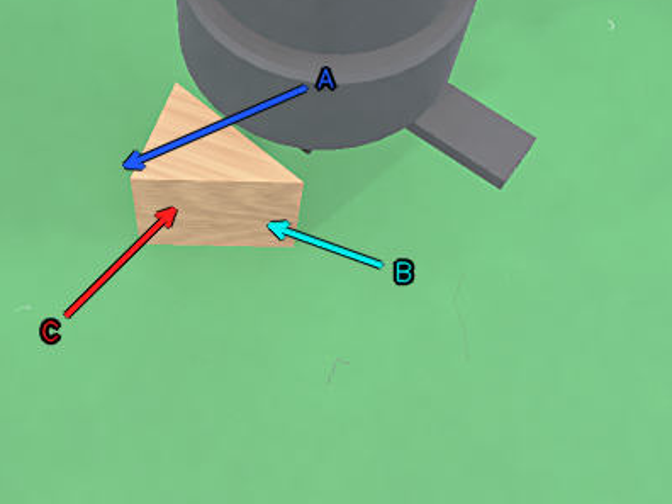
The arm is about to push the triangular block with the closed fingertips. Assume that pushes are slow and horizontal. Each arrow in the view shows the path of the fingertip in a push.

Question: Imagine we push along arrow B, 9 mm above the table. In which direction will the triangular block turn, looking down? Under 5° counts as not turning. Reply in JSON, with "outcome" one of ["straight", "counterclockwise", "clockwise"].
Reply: {"outcome": "straight"}
